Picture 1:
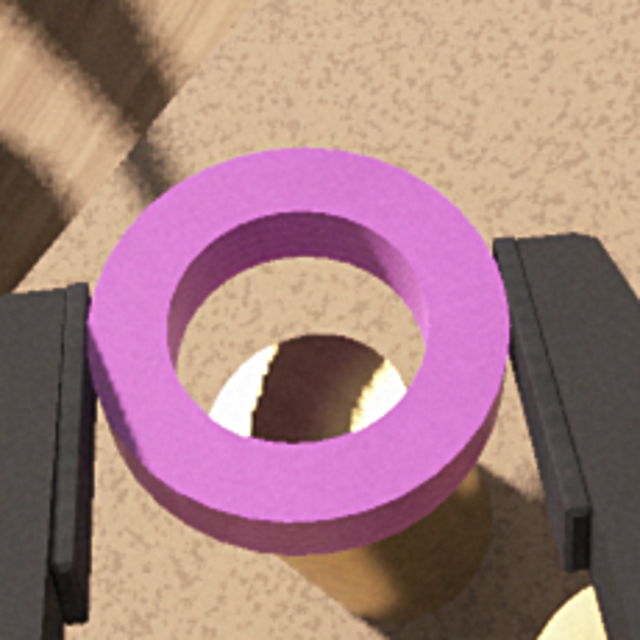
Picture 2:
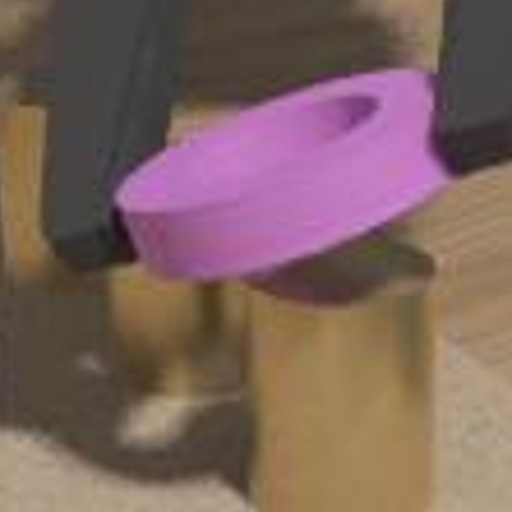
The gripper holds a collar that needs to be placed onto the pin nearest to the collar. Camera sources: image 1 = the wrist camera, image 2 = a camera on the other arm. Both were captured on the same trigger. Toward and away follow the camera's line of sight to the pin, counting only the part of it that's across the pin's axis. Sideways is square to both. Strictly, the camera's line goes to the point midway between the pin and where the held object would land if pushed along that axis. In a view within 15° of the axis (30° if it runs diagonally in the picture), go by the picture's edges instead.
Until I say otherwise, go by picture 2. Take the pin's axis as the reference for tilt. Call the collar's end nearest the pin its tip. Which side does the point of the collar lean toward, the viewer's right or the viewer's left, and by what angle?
The viewer's right, 19°

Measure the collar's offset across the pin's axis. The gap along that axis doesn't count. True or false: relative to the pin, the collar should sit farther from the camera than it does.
True

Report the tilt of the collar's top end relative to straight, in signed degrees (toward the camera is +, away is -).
-4°

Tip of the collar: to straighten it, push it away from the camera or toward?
Away

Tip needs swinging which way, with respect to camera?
Away from the camera.

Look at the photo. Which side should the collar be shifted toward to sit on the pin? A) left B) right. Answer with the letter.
B

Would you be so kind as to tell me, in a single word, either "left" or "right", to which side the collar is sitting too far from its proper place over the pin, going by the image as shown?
left

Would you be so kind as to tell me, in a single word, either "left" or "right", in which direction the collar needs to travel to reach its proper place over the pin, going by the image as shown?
right
